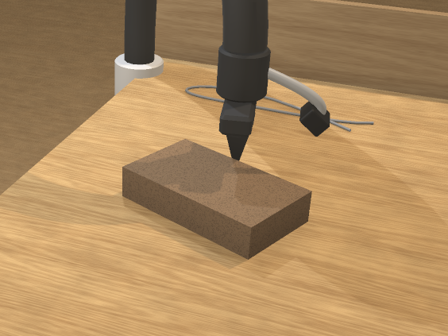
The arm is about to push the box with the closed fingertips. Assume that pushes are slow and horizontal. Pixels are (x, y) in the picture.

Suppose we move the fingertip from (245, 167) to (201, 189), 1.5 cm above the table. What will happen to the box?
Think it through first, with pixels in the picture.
In the picture, it goes mostly left.
The center of mass is at (213, 193). Projected to the push's height, it's at (213, 198).
The push's line passes above the center of mass.
Pushing left, above the center of mass, turns it counterclockwise.
Answer: It slides, and turns counterclockwise by about 25° (seen from above).
